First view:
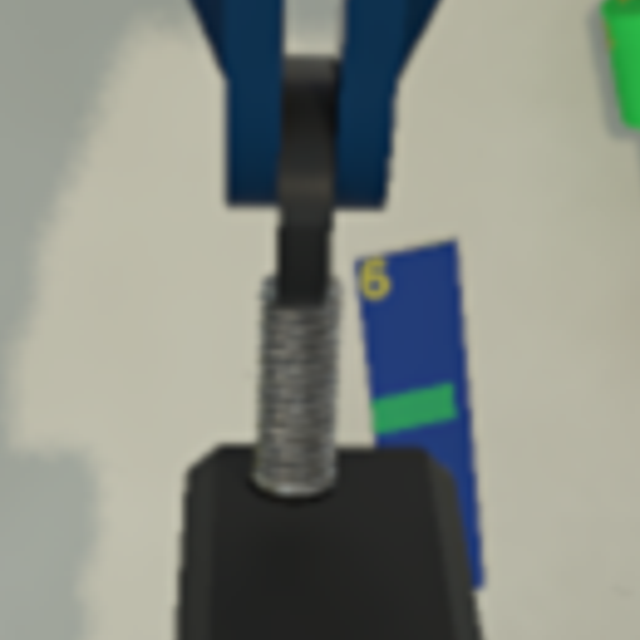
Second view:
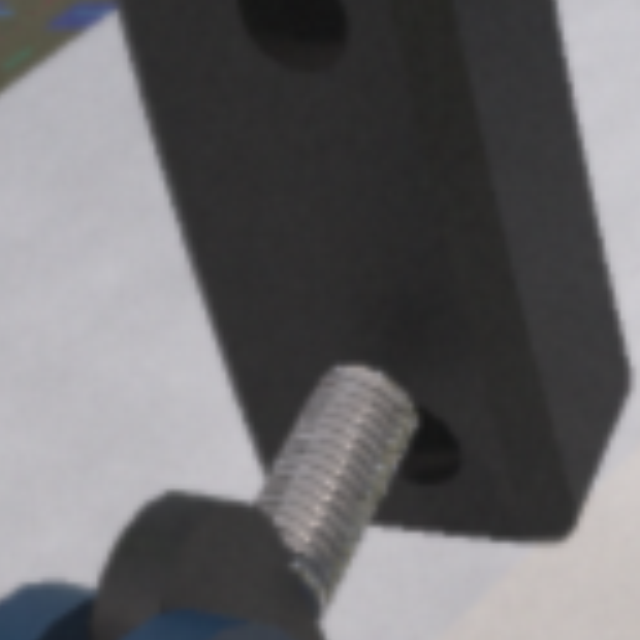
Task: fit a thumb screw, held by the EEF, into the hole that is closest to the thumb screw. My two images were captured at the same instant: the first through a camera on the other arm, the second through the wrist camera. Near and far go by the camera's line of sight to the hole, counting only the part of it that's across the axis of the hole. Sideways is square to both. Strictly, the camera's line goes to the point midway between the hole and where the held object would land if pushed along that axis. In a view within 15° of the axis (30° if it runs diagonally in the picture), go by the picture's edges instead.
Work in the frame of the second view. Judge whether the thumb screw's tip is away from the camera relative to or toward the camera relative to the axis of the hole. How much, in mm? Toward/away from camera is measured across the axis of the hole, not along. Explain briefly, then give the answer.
The second view: tip at (368, 403), hole at (409, 443)
The first view: tip at (294, 479), hole at (291, 484)
Let g be the gap along the axis, d the offset away from the second view's camera, and s the offset to the right in the second view
s ≈ -3.1 mm
In the second view it looks -0.8 mm out along the axis: 0.74 g + 0.67 d + 0.01 s = -0.8
In the first view it looks 0.1 mm across the axis (right is positive): 0.55 d - 0.83 s = 0.1
Solving: g = 3.0 mm, d = -4.5 mm
=> Toward, 4.5 mm
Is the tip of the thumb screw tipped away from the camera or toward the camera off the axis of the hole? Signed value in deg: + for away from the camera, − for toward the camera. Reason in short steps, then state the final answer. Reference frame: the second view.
If it were straight, the thumb screw would be seen about 47° from end-on
It's seen about 49° from end-on
Its rear end leans 49 - 47 = 2° away from the camera, so its tip points toward the camera
=> -2
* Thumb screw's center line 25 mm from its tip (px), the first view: (308, 131)
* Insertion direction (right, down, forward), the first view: [0.00, 0.82, 0.57]
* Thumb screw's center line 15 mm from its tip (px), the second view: (270, 595)
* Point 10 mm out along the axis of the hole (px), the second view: (349, 557)
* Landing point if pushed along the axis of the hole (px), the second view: (387, 370)
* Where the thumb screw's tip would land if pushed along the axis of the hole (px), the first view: (292, 516)
